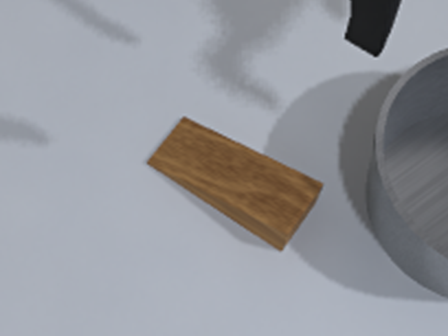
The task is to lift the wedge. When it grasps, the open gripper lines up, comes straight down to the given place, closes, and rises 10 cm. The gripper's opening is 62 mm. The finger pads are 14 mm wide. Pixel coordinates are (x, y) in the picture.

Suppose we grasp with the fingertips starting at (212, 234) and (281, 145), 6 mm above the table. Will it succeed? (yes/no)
yes
